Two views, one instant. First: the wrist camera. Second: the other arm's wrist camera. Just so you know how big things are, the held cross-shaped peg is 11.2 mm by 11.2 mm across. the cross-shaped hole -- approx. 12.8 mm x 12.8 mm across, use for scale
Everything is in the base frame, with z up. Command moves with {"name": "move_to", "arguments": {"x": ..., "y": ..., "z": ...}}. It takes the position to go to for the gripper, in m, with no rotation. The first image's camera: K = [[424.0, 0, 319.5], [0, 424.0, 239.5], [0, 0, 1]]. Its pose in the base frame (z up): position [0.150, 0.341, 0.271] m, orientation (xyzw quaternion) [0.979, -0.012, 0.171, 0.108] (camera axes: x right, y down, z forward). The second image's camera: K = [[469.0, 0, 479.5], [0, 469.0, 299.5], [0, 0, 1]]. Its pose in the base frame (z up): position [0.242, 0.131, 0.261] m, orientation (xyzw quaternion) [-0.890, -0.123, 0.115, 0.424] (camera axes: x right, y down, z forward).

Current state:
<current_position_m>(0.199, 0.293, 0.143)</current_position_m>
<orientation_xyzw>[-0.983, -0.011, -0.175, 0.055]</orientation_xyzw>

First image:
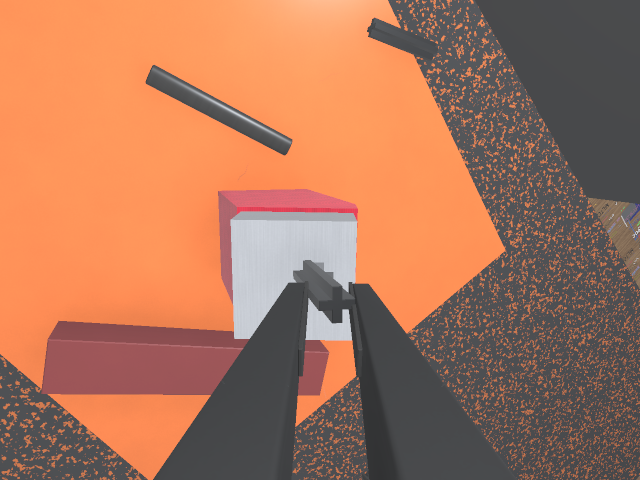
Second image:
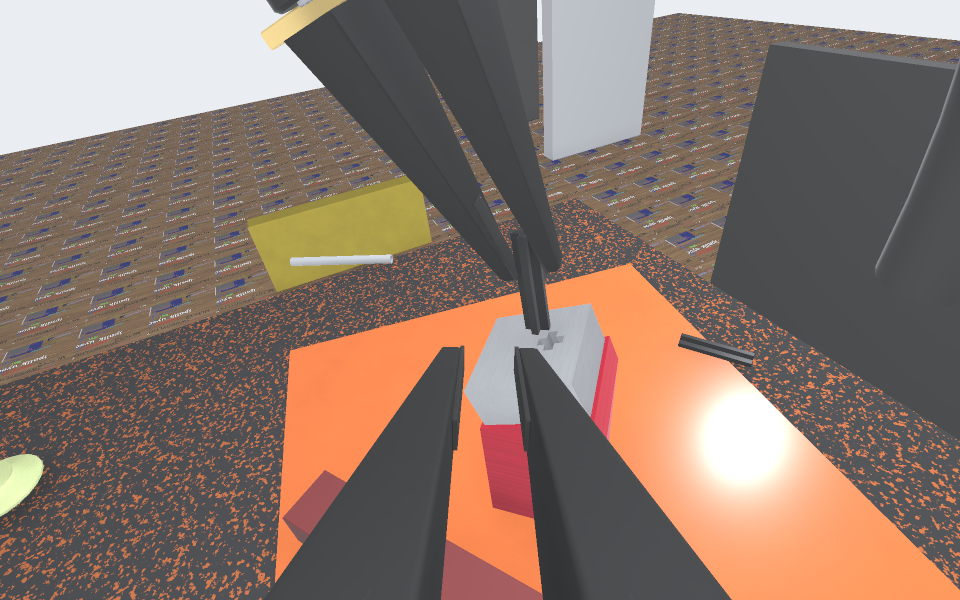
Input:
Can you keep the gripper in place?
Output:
{"name": "move_to", "arguments": {"x": 0.199, "y": 0.293, "z": 0.143}}

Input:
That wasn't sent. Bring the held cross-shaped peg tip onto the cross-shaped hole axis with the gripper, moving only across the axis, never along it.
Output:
{"name": "move_to", "arguments": {"x": 0.203, "y": 0.290, "z": 0.145}}
